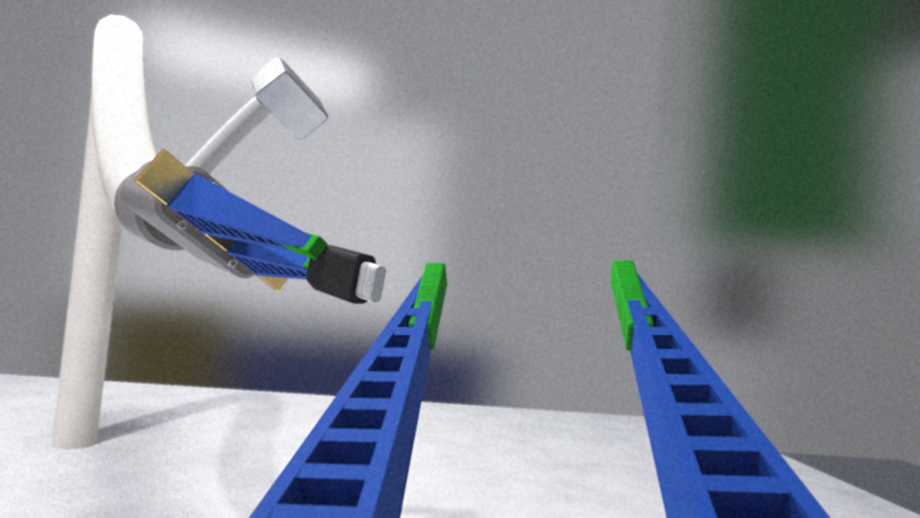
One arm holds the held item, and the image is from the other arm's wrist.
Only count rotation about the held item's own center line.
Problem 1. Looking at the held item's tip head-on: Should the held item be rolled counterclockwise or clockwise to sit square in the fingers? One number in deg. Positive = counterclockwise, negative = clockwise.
-30
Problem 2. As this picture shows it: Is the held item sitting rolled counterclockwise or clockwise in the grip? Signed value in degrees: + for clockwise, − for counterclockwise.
-30
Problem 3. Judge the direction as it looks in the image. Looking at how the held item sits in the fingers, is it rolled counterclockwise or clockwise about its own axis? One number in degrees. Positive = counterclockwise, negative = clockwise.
30
